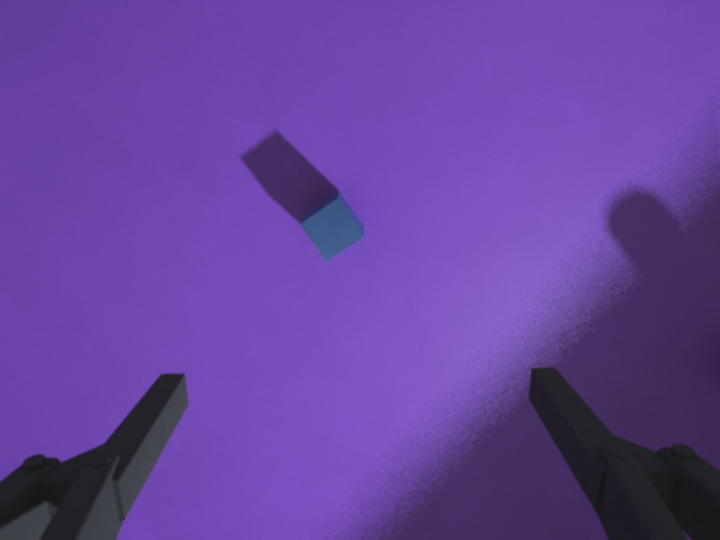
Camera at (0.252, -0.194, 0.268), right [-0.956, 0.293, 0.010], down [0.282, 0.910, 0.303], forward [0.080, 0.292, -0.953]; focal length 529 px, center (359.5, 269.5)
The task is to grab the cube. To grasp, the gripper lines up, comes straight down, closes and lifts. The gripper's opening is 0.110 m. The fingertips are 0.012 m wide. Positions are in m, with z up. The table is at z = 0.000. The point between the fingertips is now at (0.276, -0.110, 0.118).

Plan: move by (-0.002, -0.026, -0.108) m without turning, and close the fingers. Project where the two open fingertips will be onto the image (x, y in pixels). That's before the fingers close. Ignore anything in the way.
(236, 232) and (455, 229)

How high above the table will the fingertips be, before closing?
0.010 m

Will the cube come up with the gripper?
Yes

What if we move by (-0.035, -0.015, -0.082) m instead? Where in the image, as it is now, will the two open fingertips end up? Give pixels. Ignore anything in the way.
(299, 247) and (541, 243)

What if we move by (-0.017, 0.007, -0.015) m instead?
(251, 371) and (566, 365)

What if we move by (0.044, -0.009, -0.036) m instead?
(101, 351) and (385, 347)

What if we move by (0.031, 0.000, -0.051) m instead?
(155, 345) and (419, 341)

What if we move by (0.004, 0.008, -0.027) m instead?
(206, 373) and (499, 368)

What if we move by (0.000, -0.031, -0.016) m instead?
(164, 285) and (496, 280)

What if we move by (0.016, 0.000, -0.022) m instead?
(164, 369) and (468, 365)

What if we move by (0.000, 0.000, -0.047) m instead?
(222, 328) and (493, 324)
